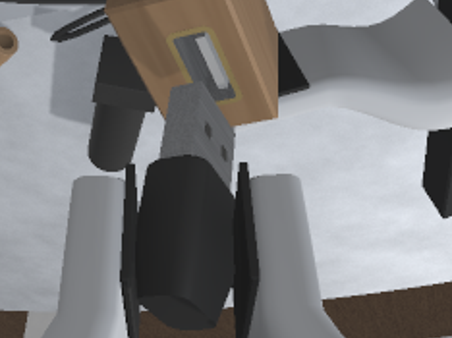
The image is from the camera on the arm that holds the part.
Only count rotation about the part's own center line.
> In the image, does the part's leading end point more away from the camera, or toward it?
away

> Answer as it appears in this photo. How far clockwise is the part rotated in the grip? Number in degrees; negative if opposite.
-25

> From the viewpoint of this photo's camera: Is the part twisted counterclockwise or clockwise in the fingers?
counterclockwise

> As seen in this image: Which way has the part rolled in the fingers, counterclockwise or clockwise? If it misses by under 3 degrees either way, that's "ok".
counterclockwise
